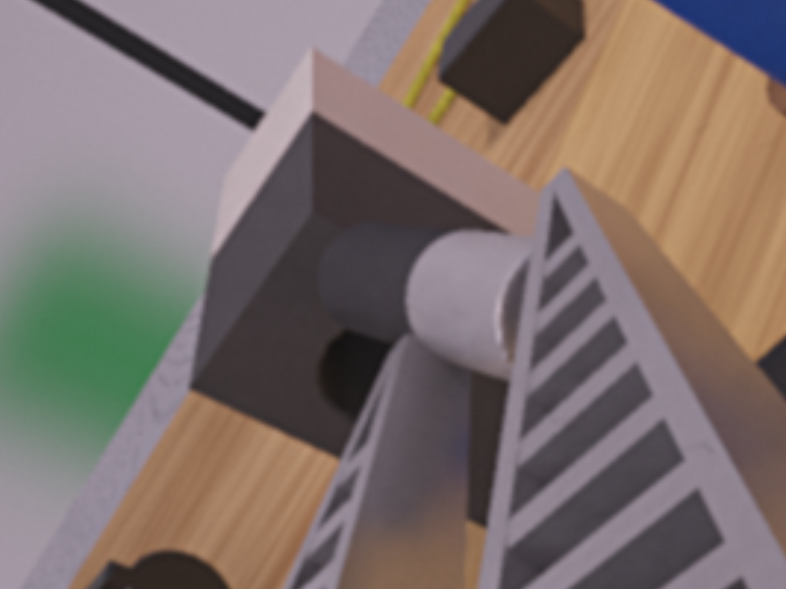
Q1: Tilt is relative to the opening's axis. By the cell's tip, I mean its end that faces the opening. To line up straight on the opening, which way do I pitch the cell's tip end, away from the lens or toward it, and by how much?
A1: Toward the lens, 20°
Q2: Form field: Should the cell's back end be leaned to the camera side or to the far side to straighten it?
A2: The back end should be leaned 20° to the far side.
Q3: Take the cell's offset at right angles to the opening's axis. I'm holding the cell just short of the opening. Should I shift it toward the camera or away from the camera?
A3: I should shift it away from the camera.
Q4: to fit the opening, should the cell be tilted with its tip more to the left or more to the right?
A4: right
